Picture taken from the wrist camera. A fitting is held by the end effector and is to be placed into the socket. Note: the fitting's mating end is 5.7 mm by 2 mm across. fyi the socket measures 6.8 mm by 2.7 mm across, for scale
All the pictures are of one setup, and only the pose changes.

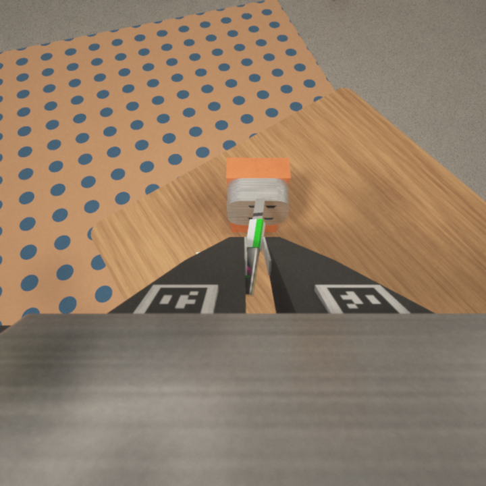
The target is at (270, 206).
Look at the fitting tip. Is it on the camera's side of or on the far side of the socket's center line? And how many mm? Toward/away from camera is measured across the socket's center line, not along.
Camera's side, 18.5 mm

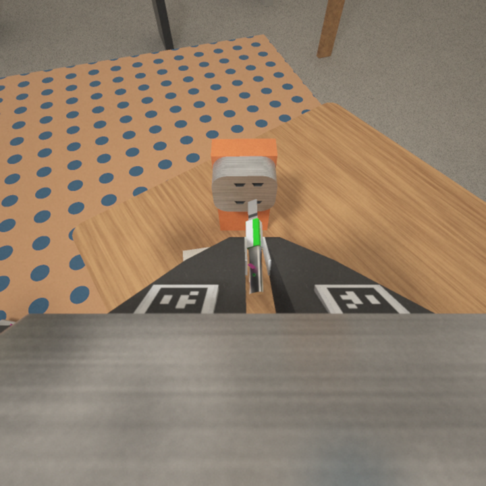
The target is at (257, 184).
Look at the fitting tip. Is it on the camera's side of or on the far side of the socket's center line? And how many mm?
Camera's side, 0.7 mm

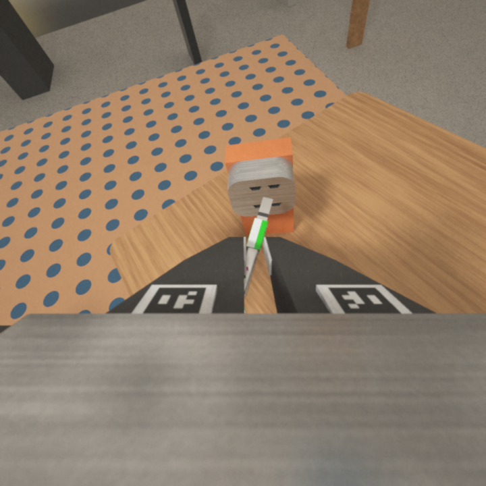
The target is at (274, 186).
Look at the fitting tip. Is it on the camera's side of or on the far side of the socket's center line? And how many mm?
Camera's side, 2.1 mm

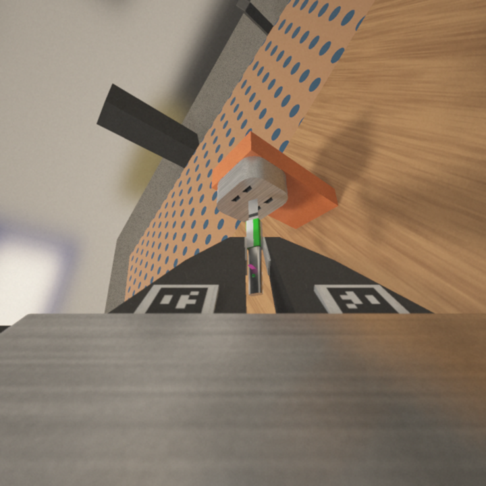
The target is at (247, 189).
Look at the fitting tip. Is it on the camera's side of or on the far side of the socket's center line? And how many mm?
Far side, 2.9 mm

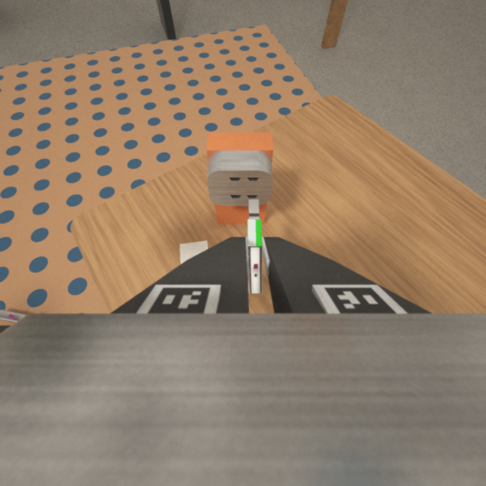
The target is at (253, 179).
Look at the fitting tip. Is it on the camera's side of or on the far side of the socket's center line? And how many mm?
0.0 mm
